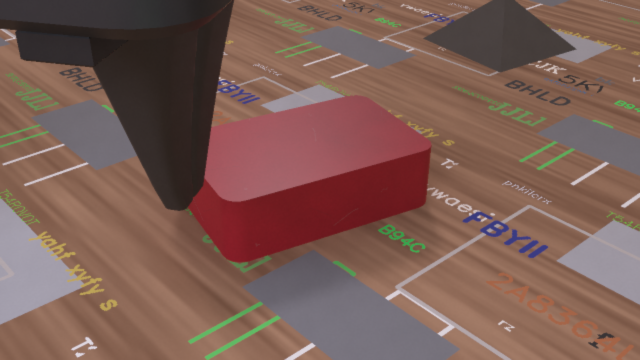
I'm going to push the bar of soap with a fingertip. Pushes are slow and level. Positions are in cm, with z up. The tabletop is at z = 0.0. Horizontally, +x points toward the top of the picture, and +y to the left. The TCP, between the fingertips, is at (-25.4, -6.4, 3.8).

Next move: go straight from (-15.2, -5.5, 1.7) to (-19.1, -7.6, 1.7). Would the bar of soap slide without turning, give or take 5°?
No
